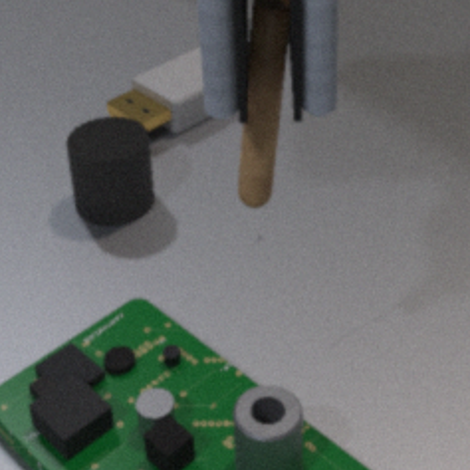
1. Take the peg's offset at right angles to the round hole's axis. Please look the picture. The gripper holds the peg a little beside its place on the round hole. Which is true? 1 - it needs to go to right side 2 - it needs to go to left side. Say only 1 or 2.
1
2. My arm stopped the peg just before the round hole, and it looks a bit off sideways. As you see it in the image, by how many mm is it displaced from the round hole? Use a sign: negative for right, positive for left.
+1.2 mm
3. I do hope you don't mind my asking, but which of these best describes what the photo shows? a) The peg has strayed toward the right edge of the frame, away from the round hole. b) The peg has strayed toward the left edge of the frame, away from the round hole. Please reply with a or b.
b
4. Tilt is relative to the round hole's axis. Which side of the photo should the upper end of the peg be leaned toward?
The left.
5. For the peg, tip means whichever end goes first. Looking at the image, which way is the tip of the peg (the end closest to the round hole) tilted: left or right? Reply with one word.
left
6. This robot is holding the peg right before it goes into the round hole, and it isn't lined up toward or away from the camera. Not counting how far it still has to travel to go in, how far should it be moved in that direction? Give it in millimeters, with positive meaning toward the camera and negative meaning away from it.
+2.5 mm
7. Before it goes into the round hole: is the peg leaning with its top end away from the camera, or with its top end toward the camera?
toward
